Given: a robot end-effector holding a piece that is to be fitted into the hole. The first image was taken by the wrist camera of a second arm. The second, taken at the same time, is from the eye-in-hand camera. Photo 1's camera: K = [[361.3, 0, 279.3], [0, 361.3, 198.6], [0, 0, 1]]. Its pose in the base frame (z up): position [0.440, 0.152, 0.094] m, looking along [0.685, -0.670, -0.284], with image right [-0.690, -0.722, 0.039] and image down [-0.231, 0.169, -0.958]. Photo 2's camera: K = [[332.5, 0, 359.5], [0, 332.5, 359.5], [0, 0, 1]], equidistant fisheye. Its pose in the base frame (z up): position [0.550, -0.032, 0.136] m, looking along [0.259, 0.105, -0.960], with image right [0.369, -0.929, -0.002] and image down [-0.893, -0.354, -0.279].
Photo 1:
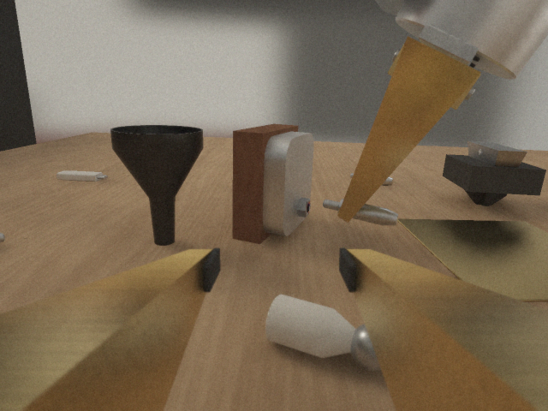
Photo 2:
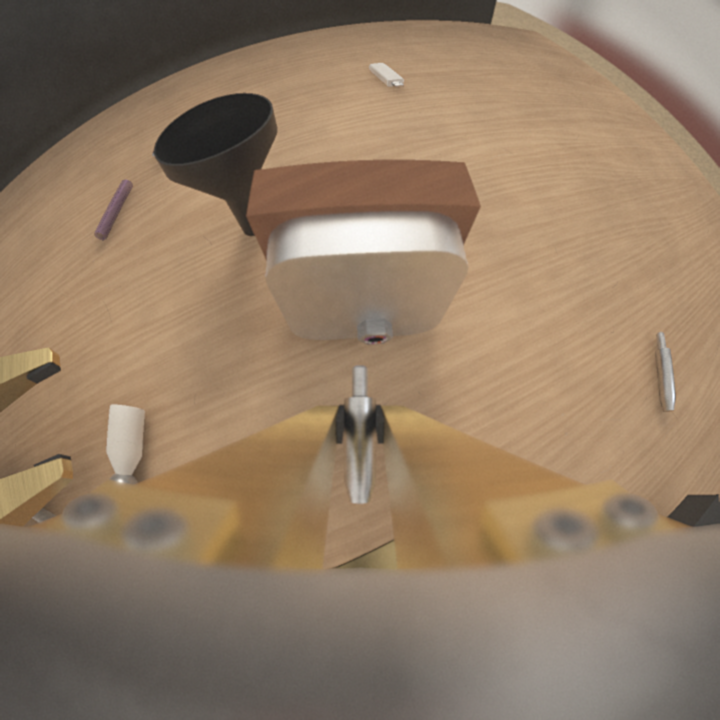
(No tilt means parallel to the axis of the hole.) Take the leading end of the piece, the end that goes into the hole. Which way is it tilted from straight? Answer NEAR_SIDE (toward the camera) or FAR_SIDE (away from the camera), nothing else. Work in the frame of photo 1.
FAR_SIDE
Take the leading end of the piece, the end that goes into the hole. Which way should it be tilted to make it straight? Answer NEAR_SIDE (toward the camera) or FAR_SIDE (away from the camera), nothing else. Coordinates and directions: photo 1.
NEAR_SIDE
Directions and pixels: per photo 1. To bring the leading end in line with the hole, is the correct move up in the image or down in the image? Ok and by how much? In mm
Down, 4.7 mm
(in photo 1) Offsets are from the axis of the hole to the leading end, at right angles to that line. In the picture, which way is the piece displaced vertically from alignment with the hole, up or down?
Up
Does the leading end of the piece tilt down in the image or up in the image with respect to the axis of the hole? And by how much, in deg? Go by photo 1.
Up, 5°
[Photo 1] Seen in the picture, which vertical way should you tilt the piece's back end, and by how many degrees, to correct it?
Up, 5°
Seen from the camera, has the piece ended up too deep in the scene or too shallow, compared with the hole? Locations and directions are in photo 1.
Too shallow
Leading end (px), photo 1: (323, 203)
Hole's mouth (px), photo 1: (308, 208)
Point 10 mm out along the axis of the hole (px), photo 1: (322, 210)
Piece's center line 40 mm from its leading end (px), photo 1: (387, 217)
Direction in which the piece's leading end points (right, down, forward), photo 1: [-0.90, -0.21, 0.37]
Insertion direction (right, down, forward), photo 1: [-0.93, -0.14, 0.34]
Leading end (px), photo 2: (359, 366)
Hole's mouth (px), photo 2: (375, 339)
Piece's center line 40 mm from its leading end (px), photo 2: (359, 485)
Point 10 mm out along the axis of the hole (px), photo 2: (377, 365)
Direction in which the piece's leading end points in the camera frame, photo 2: [0.00, -0.98, 0.22]
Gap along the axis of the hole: 11.7 mm
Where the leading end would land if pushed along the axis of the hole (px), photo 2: (357, 334)
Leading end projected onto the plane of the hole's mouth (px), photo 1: (306, 200)
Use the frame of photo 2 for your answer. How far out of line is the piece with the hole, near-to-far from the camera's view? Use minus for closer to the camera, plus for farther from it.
-7.2 mm
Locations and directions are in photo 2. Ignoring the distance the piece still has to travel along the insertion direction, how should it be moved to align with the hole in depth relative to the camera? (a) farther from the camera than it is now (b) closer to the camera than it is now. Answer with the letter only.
a
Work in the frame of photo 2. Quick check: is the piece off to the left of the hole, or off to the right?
It's off to the left.
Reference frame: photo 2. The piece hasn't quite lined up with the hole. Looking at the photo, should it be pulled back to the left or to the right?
It should be pulled back to the right.
